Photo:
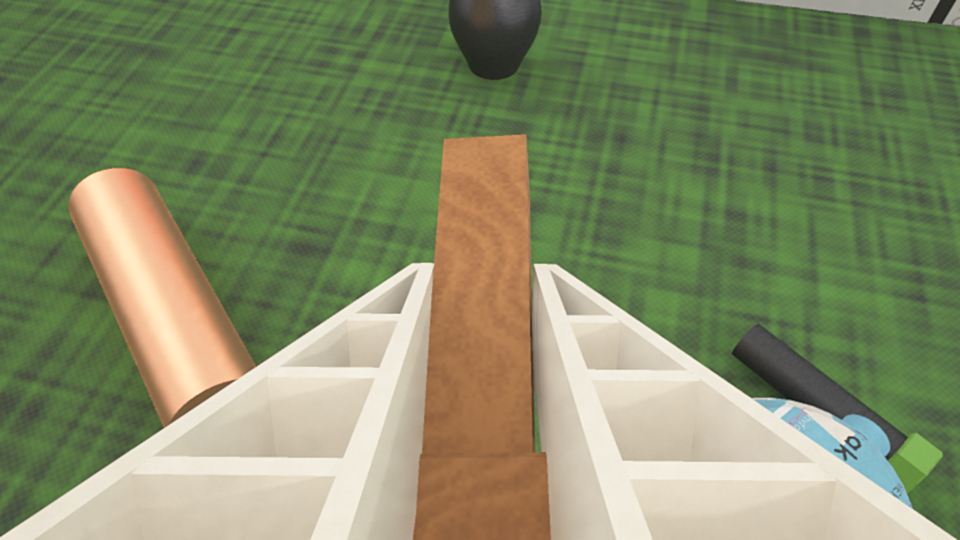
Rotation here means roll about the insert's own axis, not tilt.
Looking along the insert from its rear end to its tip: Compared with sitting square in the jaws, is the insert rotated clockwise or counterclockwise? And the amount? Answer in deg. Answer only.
counterclockwise, 6°
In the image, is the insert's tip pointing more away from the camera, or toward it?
away
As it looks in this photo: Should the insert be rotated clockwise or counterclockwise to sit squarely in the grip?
clockwise
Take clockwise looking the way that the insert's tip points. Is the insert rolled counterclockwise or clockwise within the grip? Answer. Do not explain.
counterclockwise
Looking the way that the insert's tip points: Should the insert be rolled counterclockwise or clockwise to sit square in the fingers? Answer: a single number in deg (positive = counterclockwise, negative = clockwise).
-6
